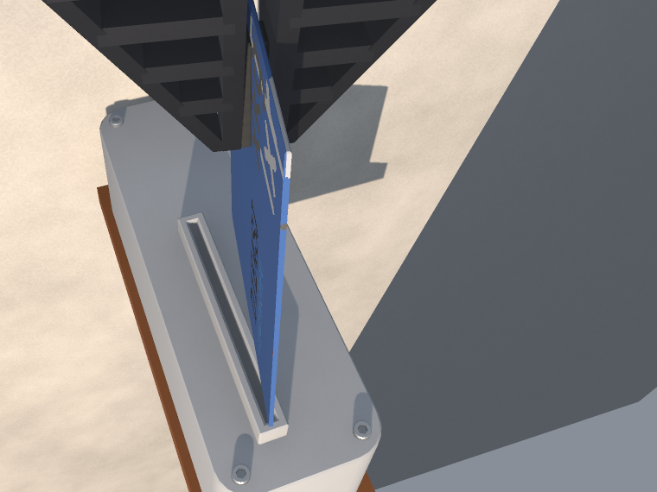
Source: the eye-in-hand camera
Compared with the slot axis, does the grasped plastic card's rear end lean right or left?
left
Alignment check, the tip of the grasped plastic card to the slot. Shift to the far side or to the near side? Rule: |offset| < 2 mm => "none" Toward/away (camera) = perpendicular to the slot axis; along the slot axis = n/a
far side
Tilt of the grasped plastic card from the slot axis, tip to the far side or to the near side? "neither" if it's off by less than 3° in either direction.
neither
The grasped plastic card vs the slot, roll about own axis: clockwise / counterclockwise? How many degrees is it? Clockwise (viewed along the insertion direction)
clockwise, 11°
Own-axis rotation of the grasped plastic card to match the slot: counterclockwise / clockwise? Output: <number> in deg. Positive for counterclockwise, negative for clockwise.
+11
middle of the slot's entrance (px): [228, 312]
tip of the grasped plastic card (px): [250, 311]
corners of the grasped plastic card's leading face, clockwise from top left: [232, 220], [236, 220], [271, 420], [267, 420]
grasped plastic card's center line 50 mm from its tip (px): [251, 171]
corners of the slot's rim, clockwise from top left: [188, 222], [197, 220], [275, 418], [265, 422]
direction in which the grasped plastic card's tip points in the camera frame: [-0.01, 0.64, 0.77]
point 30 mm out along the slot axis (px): [231, 241]
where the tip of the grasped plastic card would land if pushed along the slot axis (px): [249, 326]
